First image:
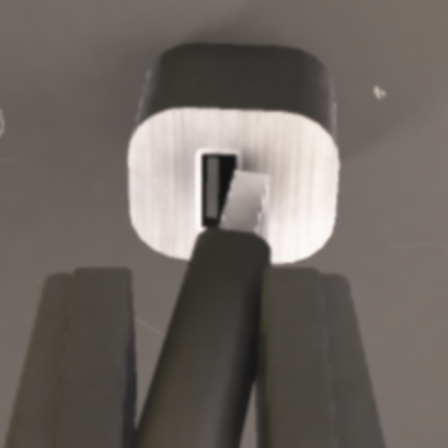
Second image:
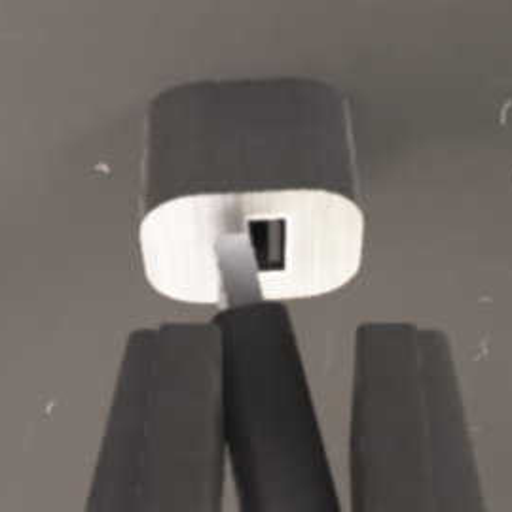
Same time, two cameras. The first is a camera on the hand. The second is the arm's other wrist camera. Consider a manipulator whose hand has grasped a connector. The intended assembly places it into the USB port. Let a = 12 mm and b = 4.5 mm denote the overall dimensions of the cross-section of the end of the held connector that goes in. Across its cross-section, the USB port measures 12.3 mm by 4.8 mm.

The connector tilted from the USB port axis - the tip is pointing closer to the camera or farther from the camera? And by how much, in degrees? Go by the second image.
7.5° farther
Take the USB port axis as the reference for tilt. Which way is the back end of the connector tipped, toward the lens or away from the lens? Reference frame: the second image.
Toward the lens
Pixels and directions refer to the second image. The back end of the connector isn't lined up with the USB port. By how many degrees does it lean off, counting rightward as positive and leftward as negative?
+8.3°
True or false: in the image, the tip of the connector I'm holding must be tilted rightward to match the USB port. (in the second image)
True
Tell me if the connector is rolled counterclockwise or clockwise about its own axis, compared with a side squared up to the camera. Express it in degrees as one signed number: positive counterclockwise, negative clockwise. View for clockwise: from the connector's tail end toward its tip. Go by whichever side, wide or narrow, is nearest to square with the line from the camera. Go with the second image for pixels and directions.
-5.7
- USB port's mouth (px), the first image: (218, 191)
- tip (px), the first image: (252, 205)
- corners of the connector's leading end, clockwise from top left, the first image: (235, 169), (270, 173), (268, 241), (235, 236)
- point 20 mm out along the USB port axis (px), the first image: (208, 290)
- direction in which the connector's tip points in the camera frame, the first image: [0.19, -0.56, 0.81]
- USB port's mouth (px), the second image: (267, 245)
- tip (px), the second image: (232, 265)
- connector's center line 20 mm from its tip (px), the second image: (262, 399)
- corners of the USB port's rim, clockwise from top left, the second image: (247, 218), (286, 216), (286, 271), (249, 273)
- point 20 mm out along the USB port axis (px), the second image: (276, 390)
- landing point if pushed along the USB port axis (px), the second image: (231, 247)
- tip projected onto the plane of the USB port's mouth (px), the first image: (252, 193)
